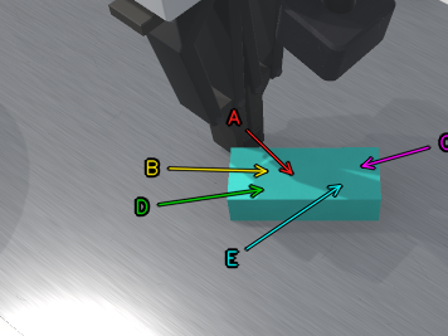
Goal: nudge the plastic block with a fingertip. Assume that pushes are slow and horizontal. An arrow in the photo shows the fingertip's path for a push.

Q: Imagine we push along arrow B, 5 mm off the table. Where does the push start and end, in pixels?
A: From [169, 168] to [265, 171]

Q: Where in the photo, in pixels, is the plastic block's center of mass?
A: [304, 184]

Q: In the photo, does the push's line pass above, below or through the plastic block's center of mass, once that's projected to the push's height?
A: Above it

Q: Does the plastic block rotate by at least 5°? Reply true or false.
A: true
